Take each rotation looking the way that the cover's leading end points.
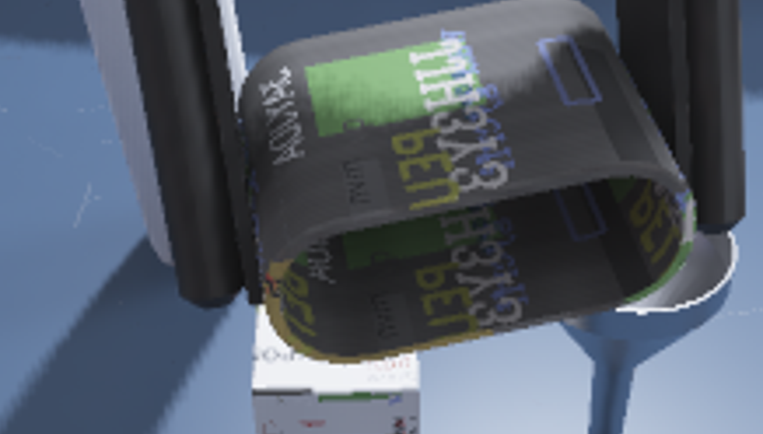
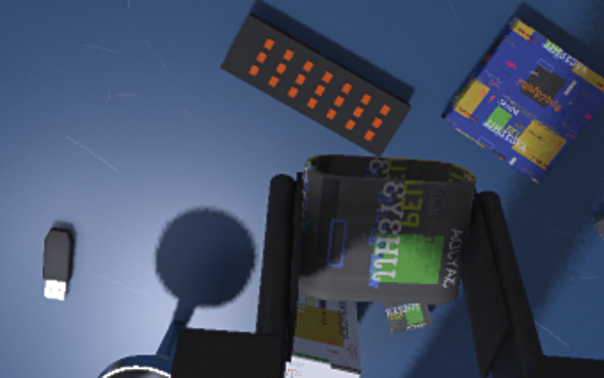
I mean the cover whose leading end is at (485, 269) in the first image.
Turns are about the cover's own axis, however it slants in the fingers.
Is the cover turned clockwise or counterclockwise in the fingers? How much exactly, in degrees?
5° clockwise

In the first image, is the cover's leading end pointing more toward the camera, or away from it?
toward

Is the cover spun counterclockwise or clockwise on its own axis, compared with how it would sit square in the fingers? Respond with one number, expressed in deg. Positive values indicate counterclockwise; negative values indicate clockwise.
-5
